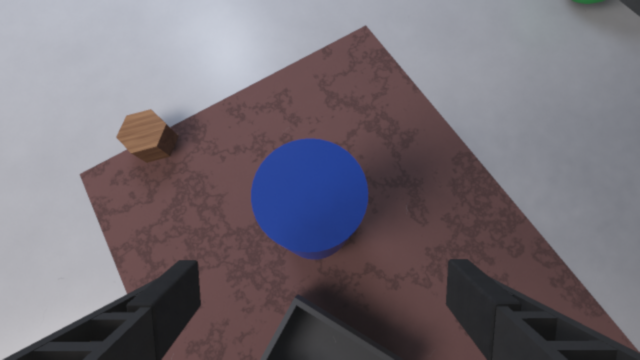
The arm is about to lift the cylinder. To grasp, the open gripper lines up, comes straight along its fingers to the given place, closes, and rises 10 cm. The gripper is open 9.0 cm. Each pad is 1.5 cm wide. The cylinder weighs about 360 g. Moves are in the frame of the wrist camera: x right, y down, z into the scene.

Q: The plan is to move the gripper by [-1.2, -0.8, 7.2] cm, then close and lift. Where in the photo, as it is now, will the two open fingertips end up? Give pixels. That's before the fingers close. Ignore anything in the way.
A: [228, 227] and [375, 227]

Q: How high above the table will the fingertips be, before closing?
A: 9.8 cm

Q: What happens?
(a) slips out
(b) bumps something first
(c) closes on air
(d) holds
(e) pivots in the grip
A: d

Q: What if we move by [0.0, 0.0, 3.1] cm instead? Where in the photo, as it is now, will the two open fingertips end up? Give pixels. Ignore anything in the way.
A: [227, 260] and [418, 259]

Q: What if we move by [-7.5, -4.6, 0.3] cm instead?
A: [5, 158] and [243, 156]
